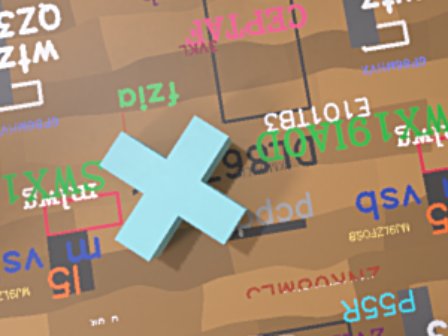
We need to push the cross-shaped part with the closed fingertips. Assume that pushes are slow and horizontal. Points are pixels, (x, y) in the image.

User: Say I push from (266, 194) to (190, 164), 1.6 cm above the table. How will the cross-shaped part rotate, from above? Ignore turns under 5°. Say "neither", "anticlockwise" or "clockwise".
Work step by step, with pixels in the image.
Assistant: In the image, it goes mostly left.
The center of mass is at (176, 187).
The push's line passes above the center of mass.
Pushing left, above the center of mass, turns it counterclockwise.
Answer: anticlockwise
